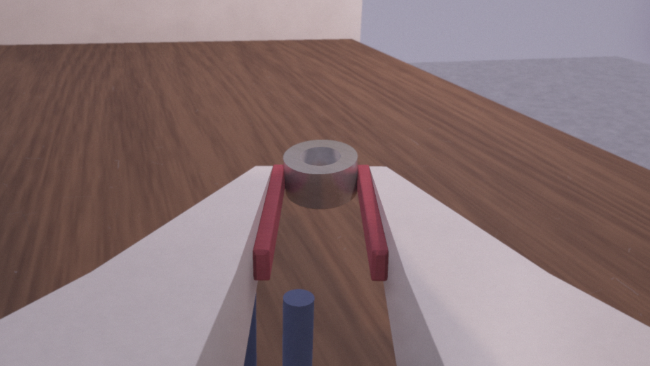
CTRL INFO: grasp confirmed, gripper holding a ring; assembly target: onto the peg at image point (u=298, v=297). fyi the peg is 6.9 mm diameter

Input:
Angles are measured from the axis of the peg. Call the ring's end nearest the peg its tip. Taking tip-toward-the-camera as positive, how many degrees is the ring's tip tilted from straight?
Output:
-8 degrees

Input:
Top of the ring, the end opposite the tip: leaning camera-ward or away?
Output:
Camera-ward

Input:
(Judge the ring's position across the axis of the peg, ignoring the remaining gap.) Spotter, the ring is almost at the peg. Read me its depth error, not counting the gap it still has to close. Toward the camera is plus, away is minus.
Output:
+7.7 mm

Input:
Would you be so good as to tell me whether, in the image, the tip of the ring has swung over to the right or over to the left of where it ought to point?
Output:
It has swung 3° over to the right.

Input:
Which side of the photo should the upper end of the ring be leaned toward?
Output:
The right.

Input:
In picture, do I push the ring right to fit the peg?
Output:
No

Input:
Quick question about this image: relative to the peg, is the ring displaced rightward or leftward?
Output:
It's displaced rightward.

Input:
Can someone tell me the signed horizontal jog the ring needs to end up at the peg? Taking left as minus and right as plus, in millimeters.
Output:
-4.0 mm
